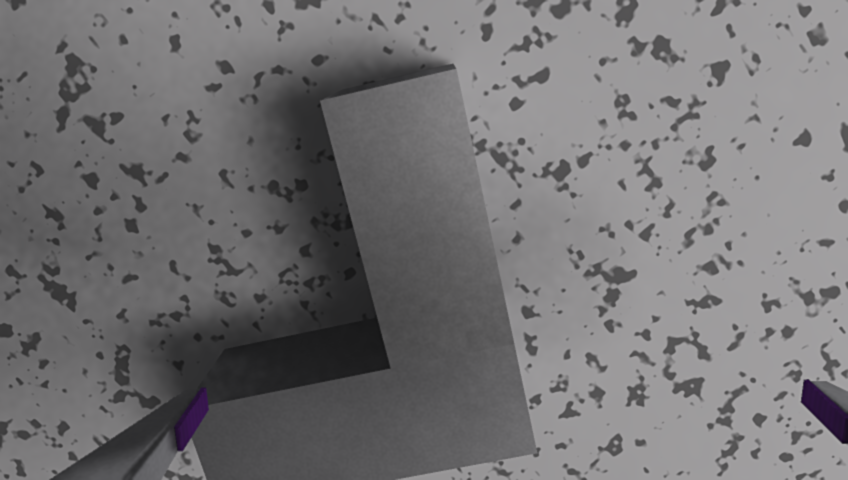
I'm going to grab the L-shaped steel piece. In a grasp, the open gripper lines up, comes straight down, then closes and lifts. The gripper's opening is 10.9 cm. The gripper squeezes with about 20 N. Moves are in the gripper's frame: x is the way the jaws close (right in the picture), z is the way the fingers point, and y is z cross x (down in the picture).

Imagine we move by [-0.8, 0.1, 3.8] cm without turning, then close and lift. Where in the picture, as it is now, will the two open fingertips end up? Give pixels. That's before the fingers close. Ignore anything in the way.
[225, 323] and [685, 315]

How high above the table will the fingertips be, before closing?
1.4 cm

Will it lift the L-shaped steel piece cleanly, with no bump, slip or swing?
Yes

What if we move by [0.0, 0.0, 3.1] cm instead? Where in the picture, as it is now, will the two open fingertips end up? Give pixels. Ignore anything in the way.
[251, 331] and [732, 324]

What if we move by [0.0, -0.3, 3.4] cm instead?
[253, 314] and [728, 306]

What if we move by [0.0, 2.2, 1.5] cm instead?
[241, 457] and [753, 451]
